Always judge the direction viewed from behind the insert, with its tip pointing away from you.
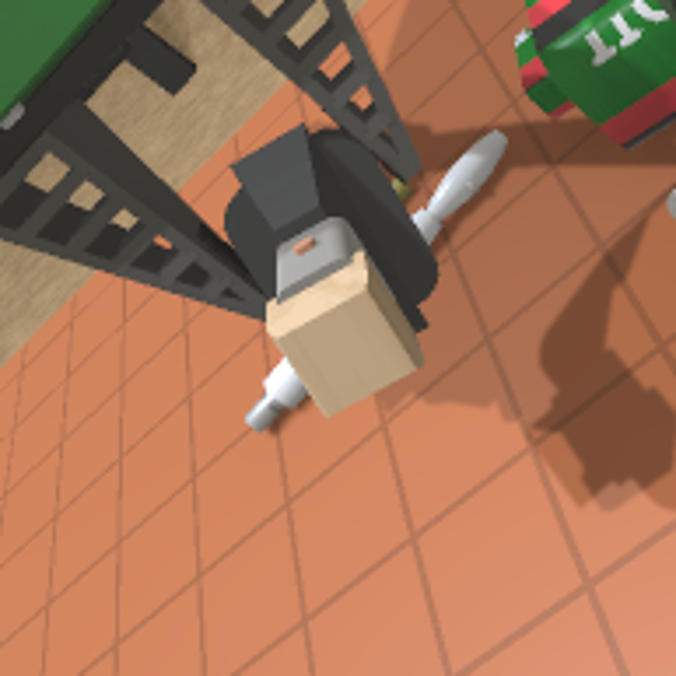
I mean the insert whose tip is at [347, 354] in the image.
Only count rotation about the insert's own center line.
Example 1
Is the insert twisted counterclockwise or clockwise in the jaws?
counterclockwise

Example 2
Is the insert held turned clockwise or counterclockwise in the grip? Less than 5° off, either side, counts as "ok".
counterclockwise
